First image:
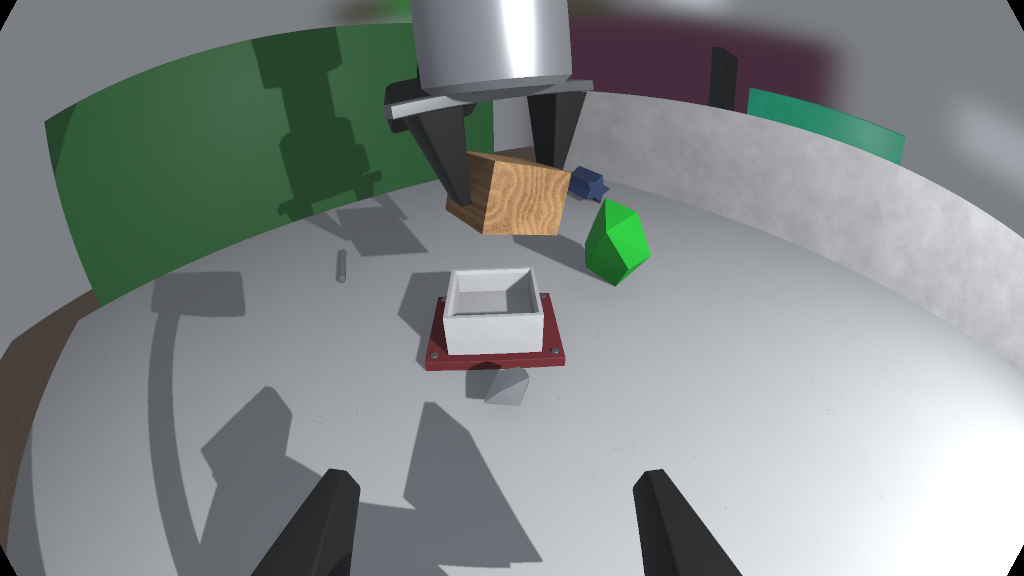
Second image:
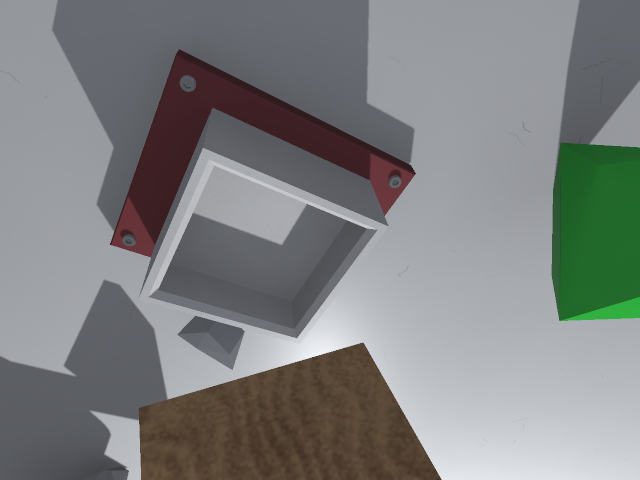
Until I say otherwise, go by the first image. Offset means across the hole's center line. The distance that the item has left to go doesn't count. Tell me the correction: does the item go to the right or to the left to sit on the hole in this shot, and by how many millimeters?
To the left, 5 millimeters
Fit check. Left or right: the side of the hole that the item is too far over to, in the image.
Right
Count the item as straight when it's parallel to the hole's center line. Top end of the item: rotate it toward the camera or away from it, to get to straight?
Toward
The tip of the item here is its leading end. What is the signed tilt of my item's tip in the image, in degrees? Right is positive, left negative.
-12°
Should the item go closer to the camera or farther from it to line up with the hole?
Farther
